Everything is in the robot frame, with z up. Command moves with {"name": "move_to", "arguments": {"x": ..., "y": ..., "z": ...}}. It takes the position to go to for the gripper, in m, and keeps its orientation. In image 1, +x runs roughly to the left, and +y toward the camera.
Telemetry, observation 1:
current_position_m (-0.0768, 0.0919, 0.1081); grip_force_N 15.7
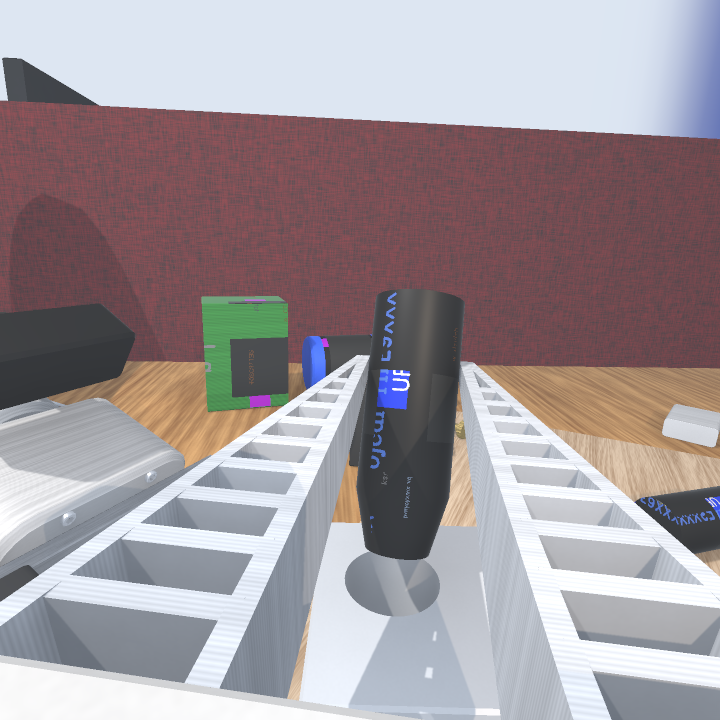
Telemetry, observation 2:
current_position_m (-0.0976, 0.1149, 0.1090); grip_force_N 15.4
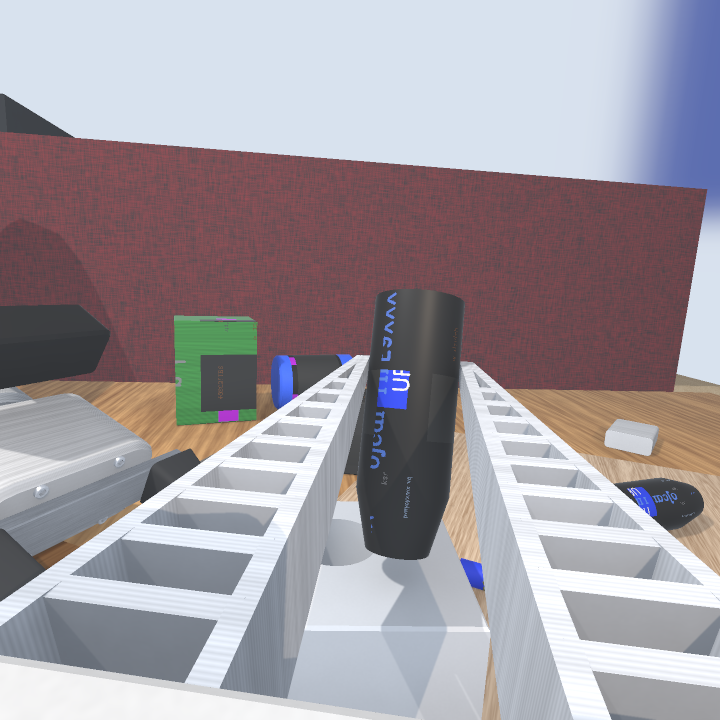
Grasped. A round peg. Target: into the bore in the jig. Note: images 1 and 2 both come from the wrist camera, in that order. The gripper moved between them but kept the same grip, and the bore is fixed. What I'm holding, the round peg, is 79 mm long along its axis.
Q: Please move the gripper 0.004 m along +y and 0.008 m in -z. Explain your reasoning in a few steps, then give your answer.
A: Now at (-0.0976, 0.1149, 0.1090)
Move by (0.0000, 0.0040, -0.0080)
x: -0.0976 + 0.0000 = -0.0976
y: 0.1149 + 0.0040 = 0.1189
z: 0.1090 - 0.0080 = 0.1010
Answer: {"name": "move_to", "arguments": {"x": -0.0976, "y": 0.1189, "z": 0.1010}}
